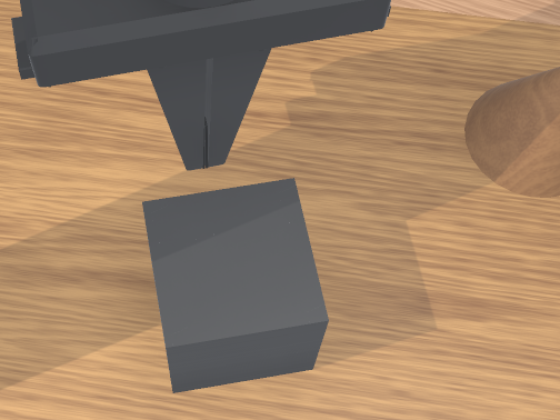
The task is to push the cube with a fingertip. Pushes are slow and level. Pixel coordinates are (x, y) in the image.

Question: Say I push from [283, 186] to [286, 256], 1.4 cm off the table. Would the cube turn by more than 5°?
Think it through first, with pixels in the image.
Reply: In the image, it goes mostly down.
The center of mass is at [231, 289]. Projected to the push's height, it's at [230, 303].
The push's line passes right of the center of mass.
Pushing down, right of the center of mass, turns it clockwise.
Answer: Yes.
